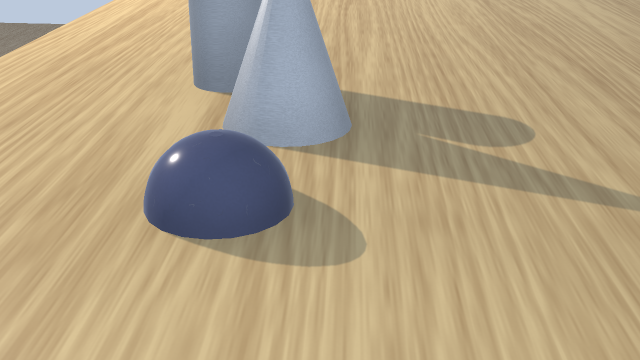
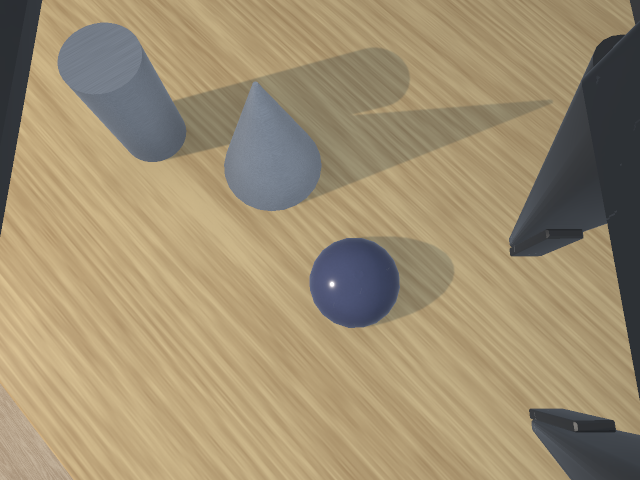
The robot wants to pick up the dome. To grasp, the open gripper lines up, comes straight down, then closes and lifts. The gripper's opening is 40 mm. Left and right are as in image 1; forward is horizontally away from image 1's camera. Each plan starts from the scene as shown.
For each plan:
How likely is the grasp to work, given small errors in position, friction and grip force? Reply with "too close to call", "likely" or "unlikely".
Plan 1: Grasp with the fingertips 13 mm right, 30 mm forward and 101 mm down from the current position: unlikely
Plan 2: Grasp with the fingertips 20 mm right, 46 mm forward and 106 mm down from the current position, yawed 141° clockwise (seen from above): unlikely
